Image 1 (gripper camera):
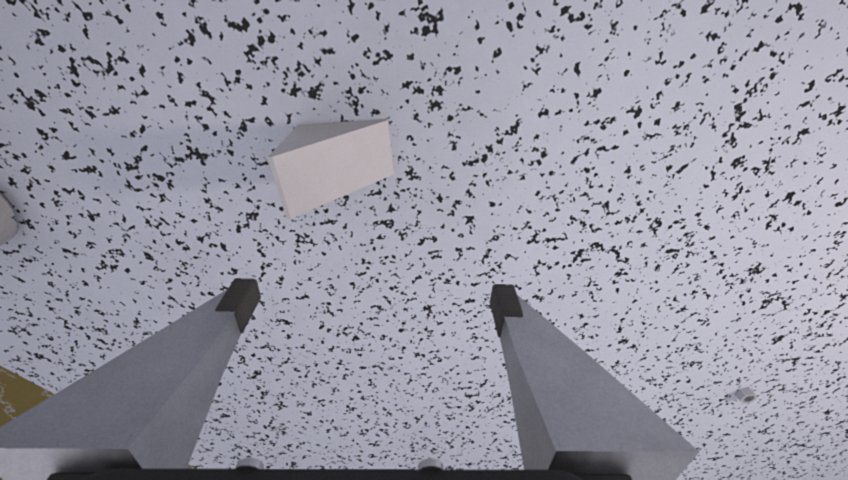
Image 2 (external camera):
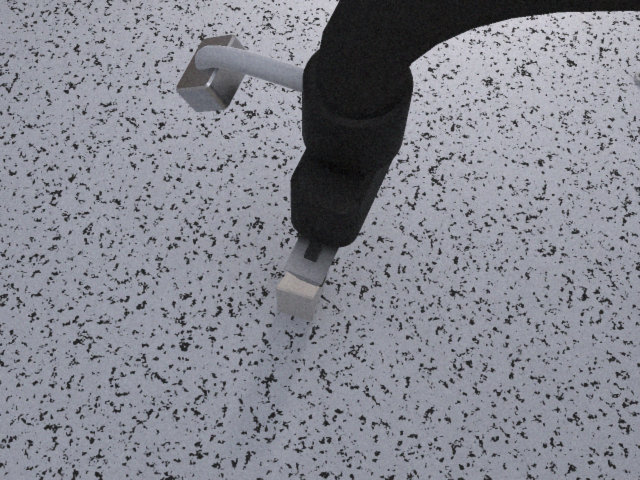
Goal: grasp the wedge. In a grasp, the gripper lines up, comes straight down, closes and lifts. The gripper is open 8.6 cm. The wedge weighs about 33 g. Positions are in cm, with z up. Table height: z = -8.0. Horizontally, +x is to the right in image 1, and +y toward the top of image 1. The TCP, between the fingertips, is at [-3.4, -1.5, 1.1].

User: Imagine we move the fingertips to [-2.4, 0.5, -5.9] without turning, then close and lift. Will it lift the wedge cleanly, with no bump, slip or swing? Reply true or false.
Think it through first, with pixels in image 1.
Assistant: Open fingertips: [319, 165] and [490, 171]
Their height above the table: 2.1 cm
Way in: a finger hits the wedge at [292, 191].
Answer: false

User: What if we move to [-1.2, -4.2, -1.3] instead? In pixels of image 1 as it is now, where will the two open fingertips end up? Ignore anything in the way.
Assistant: [339, 297] and [522, 301]

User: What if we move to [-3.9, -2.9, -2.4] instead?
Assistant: [282, 262] and [465, 267]

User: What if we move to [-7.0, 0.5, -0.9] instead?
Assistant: [170, 216] and [395, 222]

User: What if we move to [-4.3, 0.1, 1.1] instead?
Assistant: [223, 254] and [470, 260]
